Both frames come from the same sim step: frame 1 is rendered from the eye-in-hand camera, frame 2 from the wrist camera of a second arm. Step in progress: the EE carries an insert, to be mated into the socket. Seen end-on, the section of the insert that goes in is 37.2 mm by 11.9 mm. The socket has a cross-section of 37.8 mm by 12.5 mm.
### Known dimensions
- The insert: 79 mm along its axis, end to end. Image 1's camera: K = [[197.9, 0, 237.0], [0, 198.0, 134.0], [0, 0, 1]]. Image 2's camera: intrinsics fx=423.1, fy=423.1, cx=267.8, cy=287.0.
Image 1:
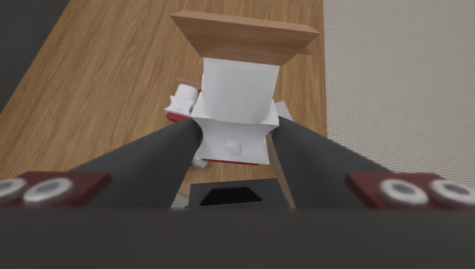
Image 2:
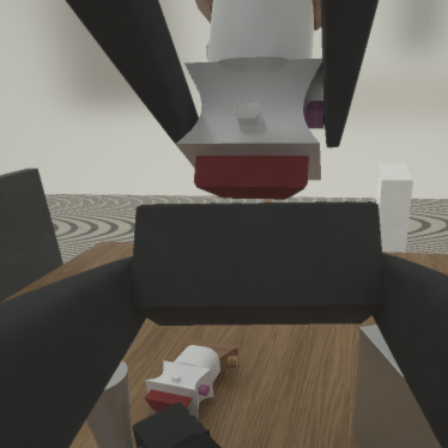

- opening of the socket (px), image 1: (230, 194)
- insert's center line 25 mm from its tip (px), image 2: (257, 122)
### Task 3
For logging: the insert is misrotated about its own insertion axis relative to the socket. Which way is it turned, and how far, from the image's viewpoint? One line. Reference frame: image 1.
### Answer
clockwise 7 degrees
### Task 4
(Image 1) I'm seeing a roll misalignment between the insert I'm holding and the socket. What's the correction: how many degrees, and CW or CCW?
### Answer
7° CCW
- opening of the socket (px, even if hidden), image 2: (244, 223)
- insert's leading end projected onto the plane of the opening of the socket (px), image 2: (252, 242)
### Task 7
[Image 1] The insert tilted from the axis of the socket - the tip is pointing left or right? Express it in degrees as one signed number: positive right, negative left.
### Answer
-5
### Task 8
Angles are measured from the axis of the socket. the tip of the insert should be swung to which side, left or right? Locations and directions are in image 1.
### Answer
right
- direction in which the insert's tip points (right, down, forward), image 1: [-0.10, 0.80, 0.59]
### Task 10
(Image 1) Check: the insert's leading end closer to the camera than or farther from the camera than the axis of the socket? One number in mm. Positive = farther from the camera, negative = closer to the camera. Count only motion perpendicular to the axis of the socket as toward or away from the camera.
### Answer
15.9
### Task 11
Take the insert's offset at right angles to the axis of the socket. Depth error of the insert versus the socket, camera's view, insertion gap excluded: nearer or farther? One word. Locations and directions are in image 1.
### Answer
farther
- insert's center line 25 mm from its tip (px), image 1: (234, 125)
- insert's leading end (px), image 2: (252, 193)
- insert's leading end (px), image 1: (230, 157)
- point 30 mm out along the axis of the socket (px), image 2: (245, 131)
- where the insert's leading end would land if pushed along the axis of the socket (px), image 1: (230, 177)
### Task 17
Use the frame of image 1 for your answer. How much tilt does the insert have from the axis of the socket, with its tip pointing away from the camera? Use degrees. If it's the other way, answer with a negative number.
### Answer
6
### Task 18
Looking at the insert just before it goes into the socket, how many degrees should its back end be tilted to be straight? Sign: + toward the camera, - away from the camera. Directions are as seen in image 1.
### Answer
-6°
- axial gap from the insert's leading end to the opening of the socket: 17.5 mm
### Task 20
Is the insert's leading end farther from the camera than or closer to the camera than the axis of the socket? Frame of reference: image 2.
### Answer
farther
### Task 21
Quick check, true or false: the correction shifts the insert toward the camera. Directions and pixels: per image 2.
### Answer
True
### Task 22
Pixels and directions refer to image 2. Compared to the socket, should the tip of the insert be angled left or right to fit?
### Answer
Right.
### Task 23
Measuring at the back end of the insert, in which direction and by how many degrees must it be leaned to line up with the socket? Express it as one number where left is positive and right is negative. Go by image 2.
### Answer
+4°
